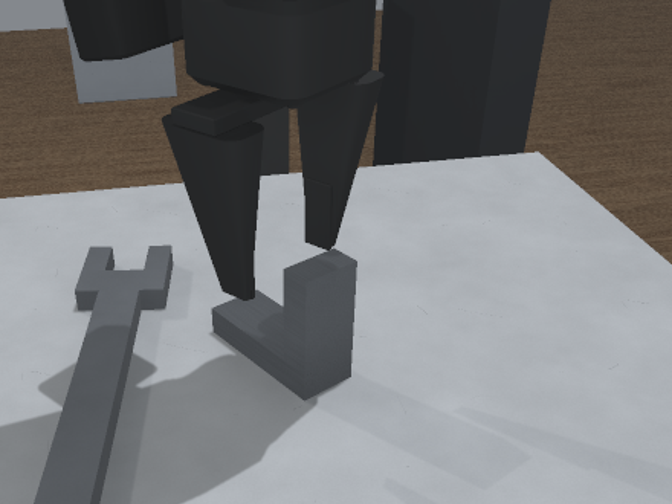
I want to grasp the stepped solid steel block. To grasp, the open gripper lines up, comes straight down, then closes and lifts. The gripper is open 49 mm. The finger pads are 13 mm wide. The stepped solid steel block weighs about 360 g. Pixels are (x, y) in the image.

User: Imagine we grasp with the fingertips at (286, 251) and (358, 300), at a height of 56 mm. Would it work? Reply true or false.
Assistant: true
